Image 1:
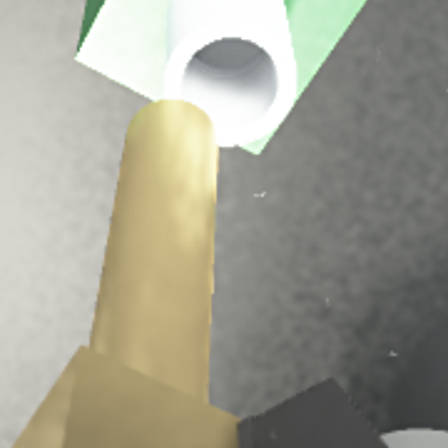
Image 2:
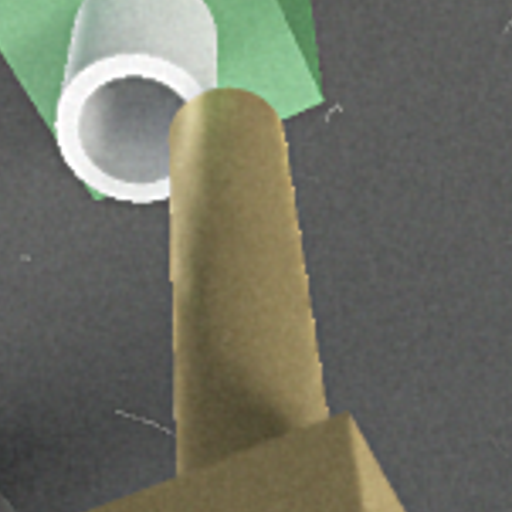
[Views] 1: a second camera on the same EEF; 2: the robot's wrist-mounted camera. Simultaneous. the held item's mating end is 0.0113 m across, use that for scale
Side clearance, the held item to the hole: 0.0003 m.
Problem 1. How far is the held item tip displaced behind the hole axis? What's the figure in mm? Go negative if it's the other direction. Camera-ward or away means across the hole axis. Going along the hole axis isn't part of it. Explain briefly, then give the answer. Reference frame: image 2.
Image 2: leading end at x=226, y=134, hole at x=137, y=131
Image 1: leading end at x=172, y=136, hole at x=229, y=85
Let g be the gap along the axis, d the offset away from image 2's camera, and s the offset to the right in image 2
s ≈ 8.8 mm
In image 2 it looks -0.8 mm out along the axis: 0.47 g + 0.88 d - 0.06 s = -0.8
In image 1 it looks 5.3 mm out along the axis: 0.42 g - 0.82 d + 0.38 s = 5.3
Solving: g = 2.0 mm, d = -1.4 mm
Answer: -1.4

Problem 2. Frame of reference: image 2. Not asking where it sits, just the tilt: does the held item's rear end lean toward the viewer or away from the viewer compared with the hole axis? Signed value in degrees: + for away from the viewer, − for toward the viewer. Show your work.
Leading end at x=226, y=134
50 mm back along its center line: x=257, y=491
If it were straight, that would be at x=229, y=482
The difference has a component of 7.7 px away from the viewer
At about 10.46 px/mm, that's 7.7 / 10.46 = 0.7 mm
Its rear end leans asin(0.7 / 50) = 1° that way, so its leading end points toward the viewer
Answer: 1

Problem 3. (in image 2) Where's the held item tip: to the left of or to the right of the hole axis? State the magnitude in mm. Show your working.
Leading end at x=226, y=134, hole at x=137, y=131
Gap along the axis ≈ 2.0 mm
Pushed straight in, it lands at x=226, y=124
Its miss has a component of 88.5 px to the right
Scale that way ≈ 10.11 px/mm
Offset = 88.5 / 10.11 = 8.8 mm
Answer: right, 8.8 mm

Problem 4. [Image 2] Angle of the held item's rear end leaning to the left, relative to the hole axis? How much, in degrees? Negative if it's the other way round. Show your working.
Leading end at x=226, y=134
50 mm back along its center line: x=257, y=491
If it were straight, that would be at x=229, y=482
The difference has a component of 29.2 px to the right
At about 14.29 px/mm, that's 29.2 / 14.29 = 2.0 mm
Its rear end leans asin(2.0 / 50) = 2° that way, so its leading end points to the left
Answer: -2
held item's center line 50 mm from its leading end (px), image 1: x=142, y=416
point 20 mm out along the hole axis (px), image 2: x=126, y=241
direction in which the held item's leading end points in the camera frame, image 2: [-0.07, -0.69, 0.72]
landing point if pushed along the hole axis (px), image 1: x=172, y=128
